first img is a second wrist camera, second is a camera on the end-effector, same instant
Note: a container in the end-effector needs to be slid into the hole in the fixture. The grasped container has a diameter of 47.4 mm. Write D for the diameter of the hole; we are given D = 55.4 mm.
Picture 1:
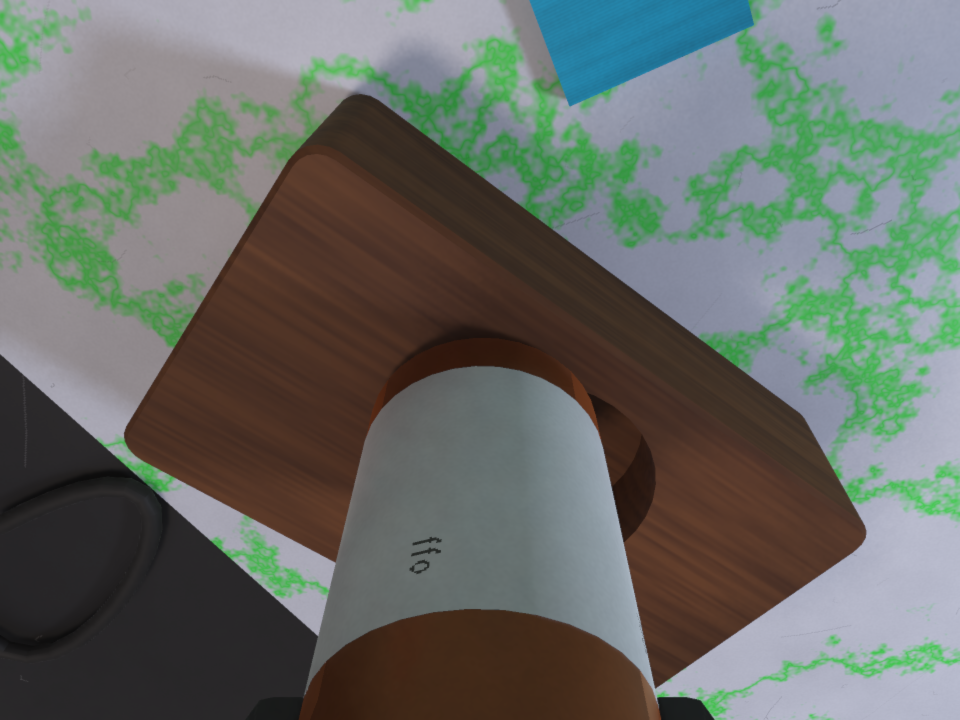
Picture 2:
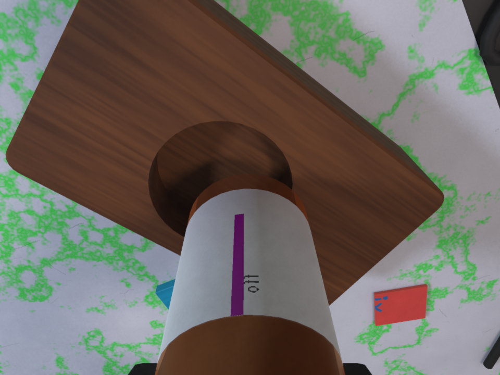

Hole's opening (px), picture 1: (529, 486)
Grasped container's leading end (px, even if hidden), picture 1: (483, 431)
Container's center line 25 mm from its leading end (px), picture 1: (482, 512)
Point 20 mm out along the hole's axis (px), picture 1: (531, 552)
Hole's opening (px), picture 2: (221, 189)
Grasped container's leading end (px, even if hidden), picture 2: (248, 223)
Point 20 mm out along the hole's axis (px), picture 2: (220, 218)
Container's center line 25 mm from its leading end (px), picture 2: (248, 265)
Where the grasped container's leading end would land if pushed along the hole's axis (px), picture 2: (248, 221)
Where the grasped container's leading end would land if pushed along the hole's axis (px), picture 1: (483, 428)
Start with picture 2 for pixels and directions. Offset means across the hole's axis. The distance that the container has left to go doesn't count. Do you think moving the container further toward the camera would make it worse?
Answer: No
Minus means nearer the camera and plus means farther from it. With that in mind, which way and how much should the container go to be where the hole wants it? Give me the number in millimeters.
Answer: -16 mm
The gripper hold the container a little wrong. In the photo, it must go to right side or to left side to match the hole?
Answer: Left side
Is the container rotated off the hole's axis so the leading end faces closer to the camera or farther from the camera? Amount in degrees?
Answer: 1° closer
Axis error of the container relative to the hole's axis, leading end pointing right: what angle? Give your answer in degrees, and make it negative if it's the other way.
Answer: 2
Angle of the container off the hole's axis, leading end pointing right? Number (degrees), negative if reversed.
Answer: 2
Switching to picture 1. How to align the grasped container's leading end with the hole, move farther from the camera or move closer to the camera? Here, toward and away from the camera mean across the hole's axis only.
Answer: Farther
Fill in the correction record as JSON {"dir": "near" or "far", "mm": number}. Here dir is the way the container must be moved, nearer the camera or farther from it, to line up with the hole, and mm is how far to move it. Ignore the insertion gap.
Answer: {"dir": "far", "mm": 16}
